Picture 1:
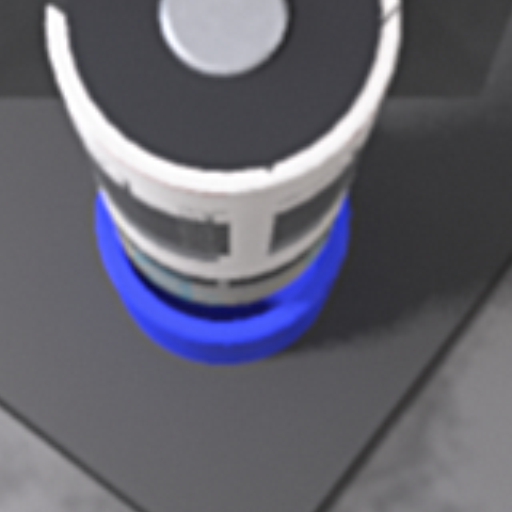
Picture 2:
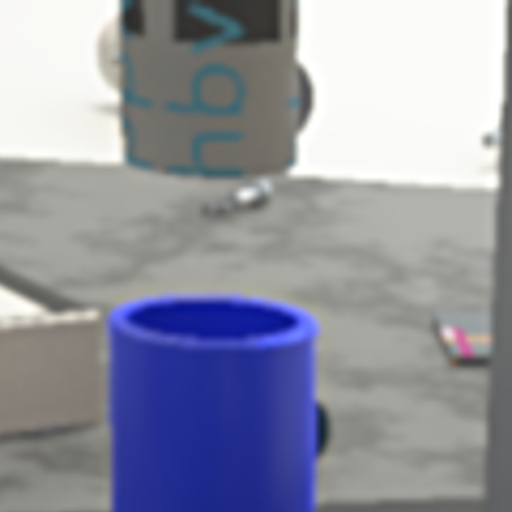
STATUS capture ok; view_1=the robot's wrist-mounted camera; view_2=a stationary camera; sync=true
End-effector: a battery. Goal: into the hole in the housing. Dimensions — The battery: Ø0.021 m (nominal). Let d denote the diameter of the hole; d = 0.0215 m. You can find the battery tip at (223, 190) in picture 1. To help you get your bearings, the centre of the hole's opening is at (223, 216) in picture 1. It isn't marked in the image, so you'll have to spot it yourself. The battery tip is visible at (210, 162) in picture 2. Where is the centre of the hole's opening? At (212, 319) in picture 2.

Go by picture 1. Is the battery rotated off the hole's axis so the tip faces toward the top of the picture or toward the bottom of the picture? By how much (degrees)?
0°

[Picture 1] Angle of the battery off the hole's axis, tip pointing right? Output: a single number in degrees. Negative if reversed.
0

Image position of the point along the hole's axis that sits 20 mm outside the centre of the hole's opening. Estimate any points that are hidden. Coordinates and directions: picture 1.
(222, 186)

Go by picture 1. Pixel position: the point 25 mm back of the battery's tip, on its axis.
(223, 144)

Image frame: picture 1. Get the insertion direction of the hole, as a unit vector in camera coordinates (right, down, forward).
[0.00, 0.04, 1.00]

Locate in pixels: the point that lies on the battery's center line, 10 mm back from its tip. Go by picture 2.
(209, 74)

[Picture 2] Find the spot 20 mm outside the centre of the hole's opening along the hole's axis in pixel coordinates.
(211, 150)

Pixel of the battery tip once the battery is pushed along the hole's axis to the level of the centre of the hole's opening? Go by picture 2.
(211, 319)

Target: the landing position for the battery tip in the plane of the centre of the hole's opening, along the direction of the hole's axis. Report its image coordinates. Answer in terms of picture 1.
(224, 218)
